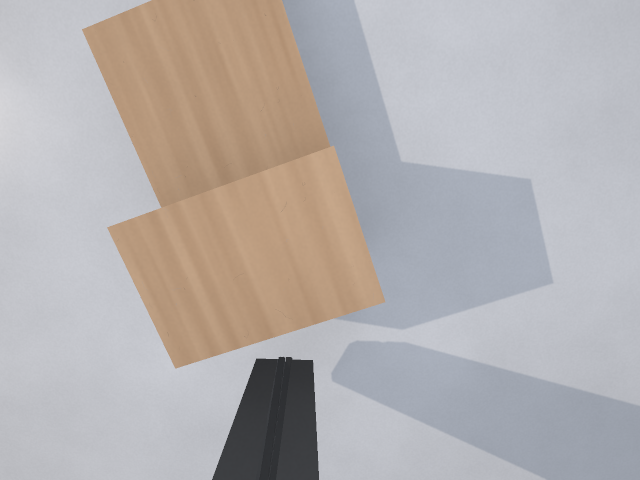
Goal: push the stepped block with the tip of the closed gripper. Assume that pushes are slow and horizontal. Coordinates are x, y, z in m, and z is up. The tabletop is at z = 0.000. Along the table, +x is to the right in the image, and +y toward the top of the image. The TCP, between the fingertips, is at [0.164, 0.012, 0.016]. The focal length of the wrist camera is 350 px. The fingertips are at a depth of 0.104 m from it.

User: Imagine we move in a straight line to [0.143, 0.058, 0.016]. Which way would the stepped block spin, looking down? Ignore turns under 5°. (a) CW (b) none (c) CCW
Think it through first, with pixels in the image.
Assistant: The push goes from [286, 374] to [204, 220].
In the image, it goes mostly up.
The center of mass is at [248, 193].
The push's line passes left of the center of mass.
Pushing up, left of the center of mass, turns it clockwise.
Answer: a
